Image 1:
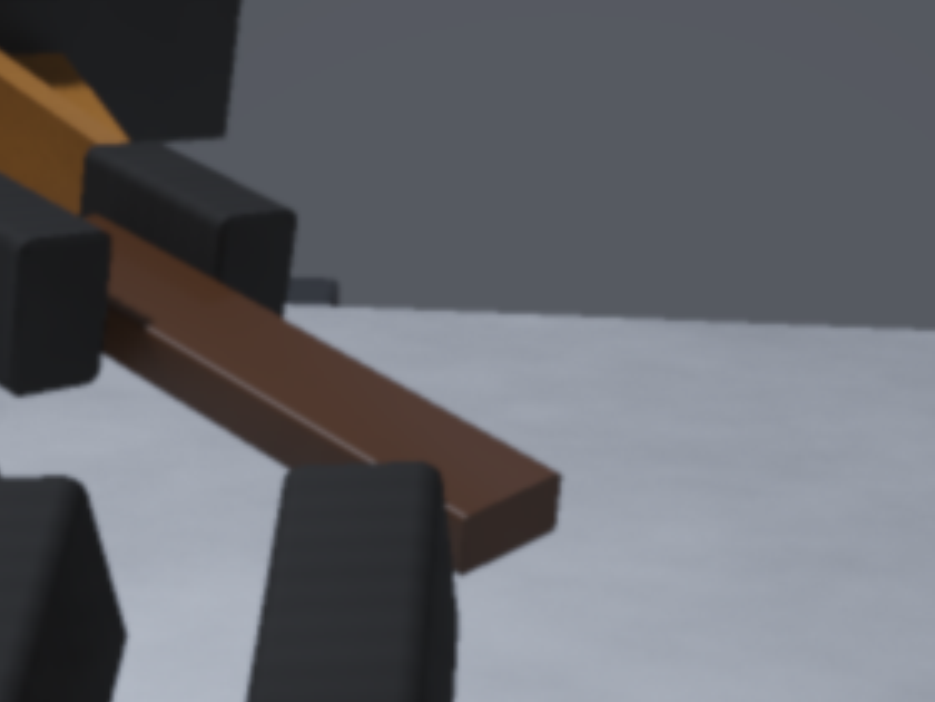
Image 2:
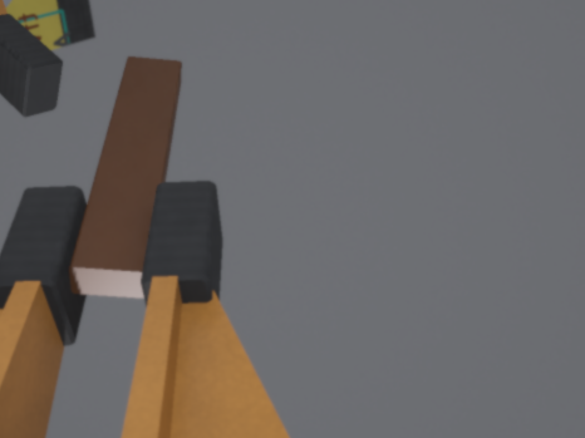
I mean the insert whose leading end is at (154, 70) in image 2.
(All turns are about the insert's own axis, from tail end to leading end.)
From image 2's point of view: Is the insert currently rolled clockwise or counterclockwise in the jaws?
clockwise
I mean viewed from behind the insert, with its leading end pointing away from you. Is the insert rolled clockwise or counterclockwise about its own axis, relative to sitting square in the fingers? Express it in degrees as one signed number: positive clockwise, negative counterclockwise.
9
